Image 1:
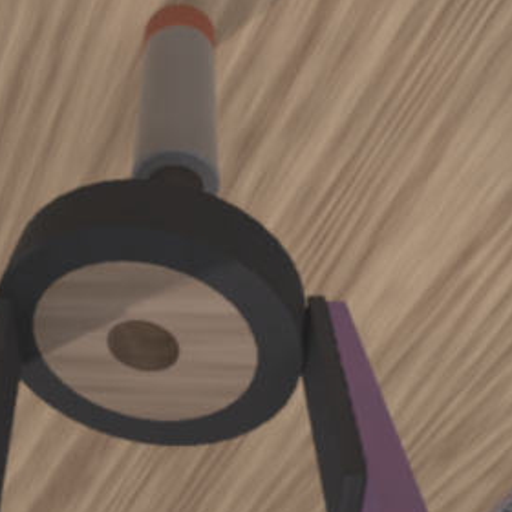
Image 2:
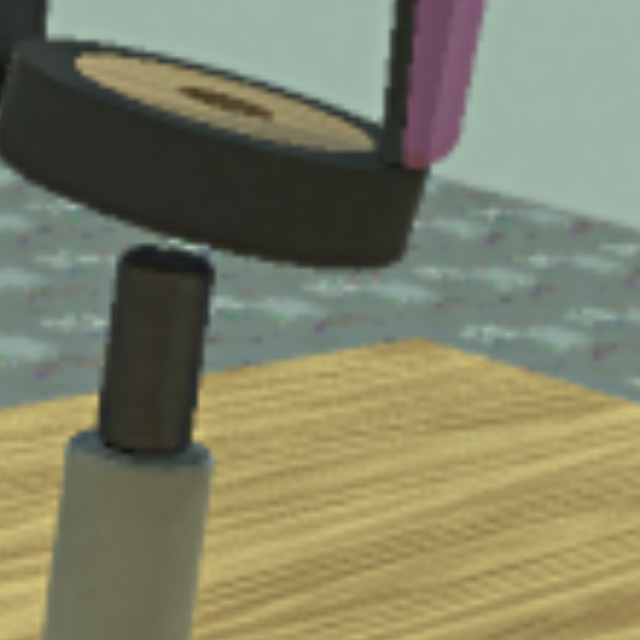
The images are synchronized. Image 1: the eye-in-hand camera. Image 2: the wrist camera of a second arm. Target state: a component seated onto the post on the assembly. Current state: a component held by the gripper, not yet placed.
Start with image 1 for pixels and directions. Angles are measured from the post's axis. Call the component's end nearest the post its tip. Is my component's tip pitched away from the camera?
No.
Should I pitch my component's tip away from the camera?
Yes.
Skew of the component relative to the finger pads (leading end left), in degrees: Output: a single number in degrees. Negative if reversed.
-10
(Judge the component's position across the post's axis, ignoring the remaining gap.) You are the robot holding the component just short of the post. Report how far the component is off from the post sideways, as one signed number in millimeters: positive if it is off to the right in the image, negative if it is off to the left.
-2.1 mm
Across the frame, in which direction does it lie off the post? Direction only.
left
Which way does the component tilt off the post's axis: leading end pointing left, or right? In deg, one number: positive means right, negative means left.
+8
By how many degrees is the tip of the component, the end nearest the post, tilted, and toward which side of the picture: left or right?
8° to the right
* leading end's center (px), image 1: (156, 292)
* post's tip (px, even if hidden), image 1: (172, 264)
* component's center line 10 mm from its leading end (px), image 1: (143, 345)
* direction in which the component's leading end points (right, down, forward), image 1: [0.19, -0.56, 0.80]
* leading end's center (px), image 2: (197, 201)
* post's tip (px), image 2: (168, 254)
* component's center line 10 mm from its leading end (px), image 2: (225, 103)
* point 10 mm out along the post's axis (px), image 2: (181, 153)
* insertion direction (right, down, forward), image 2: [-0.14, 0.98, 0.12]
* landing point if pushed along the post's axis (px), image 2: (189, 258)
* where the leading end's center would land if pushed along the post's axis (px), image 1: (157, 264)
